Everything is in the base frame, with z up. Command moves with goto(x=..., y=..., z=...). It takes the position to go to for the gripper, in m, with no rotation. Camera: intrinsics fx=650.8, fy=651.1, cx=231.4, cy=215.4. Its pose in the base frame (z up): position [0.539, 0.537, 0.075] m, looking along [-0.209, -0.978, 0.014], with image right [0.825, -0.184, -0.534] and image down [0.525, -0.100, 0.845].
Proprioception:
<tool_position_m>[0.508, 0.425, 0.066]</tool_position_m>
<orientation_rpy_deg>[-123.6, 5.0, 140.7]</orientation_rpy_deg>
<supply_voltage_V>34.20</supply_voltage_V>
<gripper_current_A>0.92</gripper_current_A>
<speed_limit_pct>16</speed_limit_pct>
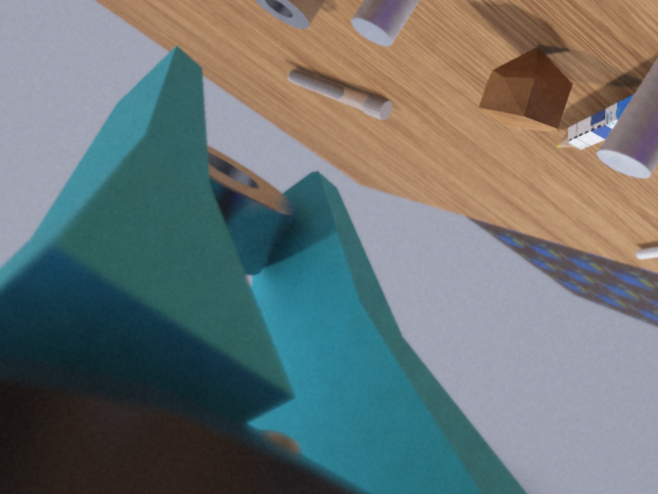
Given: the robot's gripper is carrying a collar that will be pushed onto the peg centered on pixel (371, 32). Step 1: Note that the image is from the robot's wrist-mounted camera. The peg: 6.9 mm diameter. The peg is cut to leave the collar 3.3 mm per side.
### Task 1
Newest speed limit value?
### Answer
16%
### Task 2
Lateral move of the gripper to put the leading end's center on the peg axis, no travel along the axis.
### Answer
goto(x=0.519, y=0.437, z=0.066)
